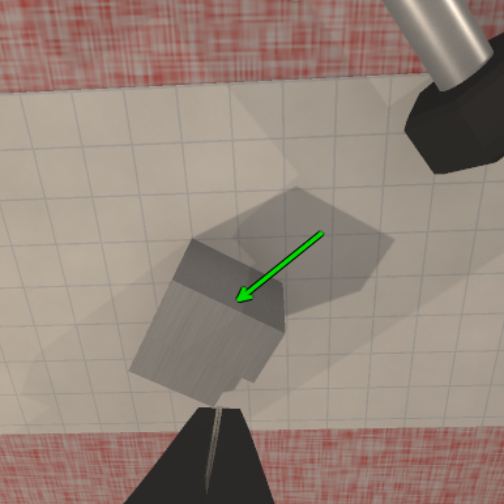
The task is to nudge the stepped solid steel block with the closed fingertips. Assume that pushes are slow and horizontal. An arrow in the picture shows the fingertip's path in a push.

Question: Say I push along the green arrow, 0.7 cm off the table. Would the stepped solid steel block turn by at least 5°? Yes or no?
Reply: Yes
